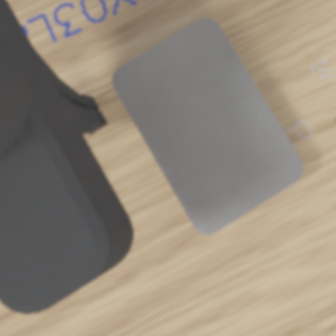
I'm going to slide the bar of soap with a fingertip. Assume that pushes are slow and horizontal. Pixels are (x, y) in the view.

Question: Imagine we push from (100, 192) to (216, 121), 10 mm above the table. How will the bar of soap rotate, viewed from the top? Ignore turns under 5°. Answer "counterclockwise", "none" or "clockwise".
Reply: none
